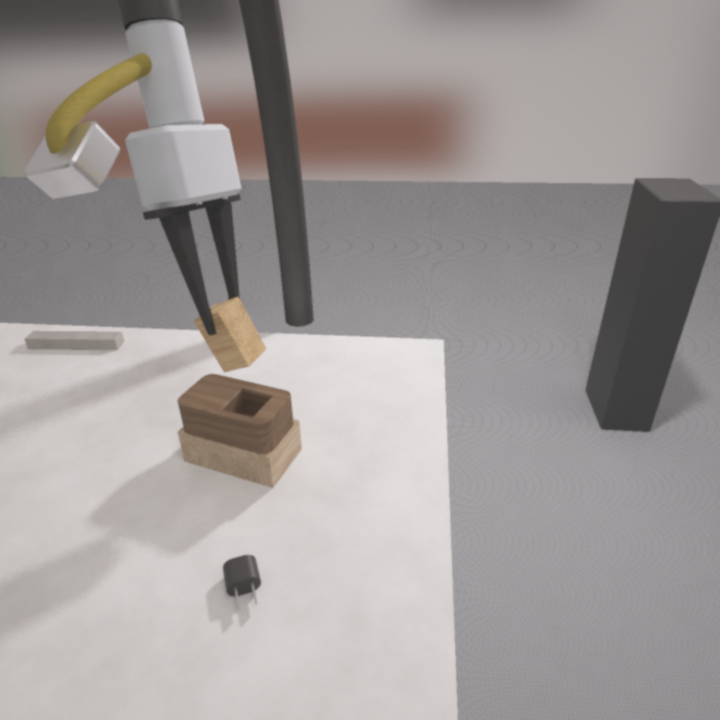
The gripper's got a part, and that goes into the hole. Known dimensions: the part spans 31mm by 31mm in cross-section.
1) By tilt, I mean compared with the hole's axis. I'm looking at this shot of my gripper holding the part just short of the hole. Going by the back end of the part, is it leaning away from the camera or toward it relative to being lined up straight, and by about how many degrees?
Away from the camera, 14°

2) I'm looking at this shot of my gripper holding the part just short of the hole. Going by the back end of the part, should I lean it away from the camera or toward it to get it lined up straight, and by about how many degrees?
Toward the camera, 14°

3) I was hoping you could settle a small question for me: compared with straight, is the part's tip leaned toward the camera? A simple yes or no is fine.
Yes

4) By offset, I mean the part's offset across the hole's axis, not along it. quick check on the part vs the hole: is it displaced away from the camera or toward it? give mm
away from the camera, 7.4 mm

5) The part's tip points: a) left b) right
b

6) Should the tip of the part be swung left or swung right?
It should be swung left.

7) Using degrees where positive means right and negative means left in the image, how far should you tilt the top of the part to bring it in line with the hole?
20°

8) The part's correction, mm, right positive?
-4.6 mm

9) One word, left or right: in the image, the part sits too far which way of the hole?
right
